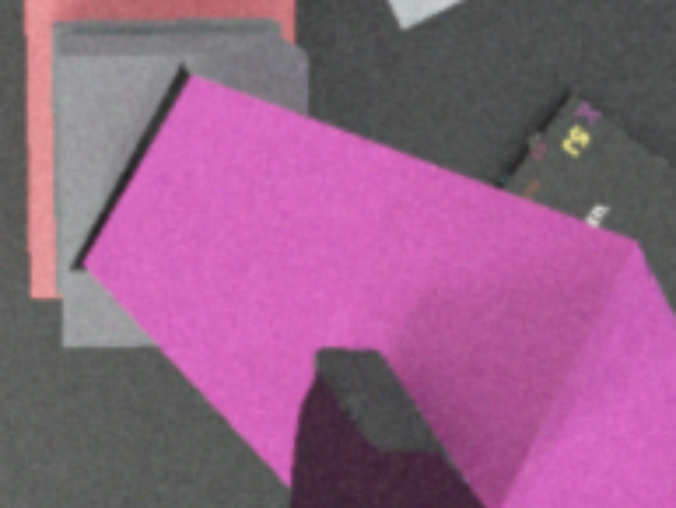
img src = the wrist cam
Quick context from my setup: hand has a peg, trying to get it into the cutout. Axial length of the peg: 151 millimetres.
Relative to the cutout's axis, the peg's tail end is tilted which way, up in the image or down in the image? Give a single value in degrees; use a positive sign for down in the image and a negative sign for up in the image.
-0.3

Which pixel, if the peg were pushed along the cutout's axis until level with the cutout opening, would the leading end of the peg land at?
(186, 194)

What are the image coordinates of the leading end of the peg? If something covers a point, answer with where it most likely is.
(187, 198)

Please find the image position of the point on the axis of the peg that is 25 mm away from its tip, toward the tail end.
(227, 225)

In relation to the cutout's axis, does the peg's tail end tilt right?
Yes

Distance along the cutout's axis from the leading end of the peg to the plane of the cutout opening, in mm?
Can't tell exactly from nearly end-on: probably 0 to 18 mm. A side view would help.

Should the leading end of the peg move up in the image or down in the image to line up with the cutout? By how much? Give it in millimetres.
1 mm down

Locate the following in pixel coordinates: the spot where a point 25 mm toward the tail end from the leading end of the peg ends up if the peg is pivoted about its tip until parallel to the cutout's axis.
(199, 226)

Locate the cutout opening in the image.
(185, 199)

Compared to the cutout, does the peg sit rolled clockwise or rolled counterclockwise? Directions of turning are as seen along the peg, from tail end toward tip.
Clockwise

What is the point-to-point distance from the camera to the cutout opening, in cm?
30.4 cm
